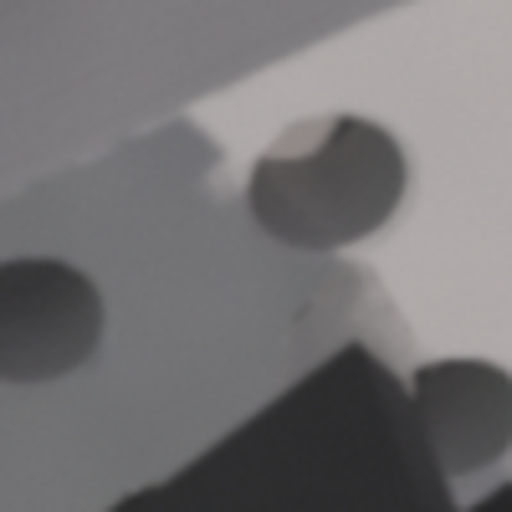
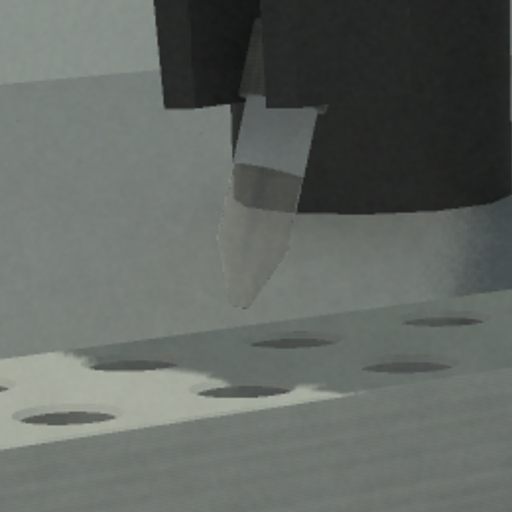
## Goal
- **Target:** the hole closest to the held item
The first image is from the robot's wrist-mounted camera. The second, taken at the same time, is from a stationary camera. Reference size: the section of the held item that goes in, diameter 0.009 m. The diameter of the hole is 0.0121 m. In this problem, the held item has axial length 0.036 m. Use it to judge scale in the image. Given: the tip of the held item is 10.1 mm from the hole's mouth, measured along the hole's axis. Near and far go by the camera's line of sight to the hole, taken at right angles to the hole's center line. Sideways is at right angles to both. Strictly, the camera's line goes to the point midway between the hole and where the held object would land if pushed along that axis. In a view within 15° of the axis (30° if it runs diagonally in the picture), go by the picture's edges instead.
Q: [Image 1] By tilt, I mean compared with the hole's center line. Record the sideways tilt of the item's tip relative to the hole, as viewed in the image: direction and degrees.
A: Right, 18°
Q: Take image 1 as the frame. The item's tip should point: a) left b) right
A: a
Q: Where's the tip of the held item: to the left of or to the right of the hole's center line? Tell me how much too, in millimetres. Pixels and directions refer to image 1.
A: left, 0.4 mm
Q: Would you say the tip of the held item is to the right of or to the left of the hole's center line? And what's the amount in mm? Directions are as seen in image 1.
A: left, 0.4 mm
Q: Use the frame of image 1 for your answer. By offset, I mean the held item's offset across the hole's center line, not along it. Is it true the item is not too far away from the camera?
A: No
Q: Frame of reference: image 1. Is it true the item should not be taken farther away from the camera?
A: Yes
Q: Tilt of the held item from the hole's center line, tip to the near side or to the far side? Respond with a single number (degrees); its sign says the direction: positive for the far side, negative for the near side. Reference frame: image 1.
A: -4
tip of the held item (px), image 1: (357, 269)
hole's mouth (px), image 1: (329, 189)
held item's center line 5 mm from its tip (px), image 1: (352, 314)
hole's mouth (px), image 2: (243, 388)
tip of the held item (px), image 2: (239, 307)
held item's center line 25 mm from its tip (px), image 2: (280, 113)
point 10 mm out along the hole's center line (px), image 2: (240, 309)
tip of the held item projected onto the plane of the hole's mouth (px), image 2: (241, 386)
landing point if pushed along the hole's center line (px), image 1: (329, 202)
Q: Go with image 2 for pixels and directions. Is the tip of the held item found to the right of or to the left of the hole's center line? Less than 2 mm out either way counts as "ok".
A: ok
